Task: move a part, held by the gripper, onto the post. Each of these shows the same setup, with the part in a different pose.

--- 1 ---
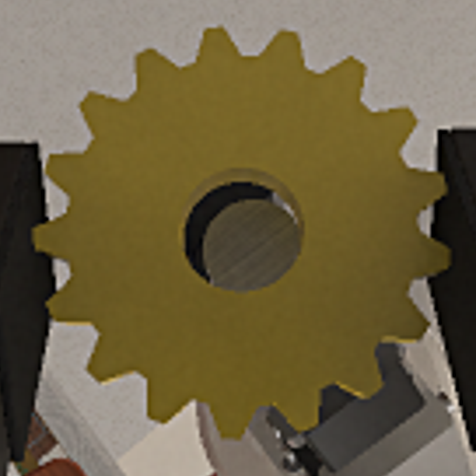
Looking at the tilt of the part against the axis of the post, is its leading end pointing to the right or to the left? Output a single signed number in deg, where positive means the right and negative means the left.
-0.2
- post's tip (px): (254, 250)
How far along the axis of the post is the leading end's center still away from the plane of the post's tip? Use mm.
Can't tell exactly when looking along the axis: probably 0 to 14 mm. A look from the side would settle it.

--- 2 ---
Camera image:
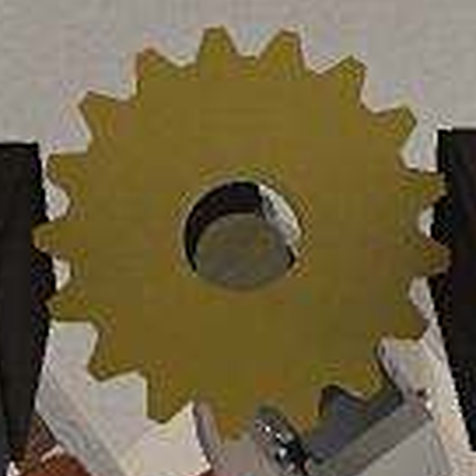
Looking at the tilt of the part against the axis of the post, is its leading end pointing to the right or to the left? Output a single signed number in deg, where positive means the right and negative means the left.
0.0
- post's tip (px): (241, 259)
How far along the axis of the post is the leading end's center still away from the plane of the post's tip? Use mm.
Can't tell exactly when looking along the axis: probably 11 to 30 mm. A look from the side would settle it.
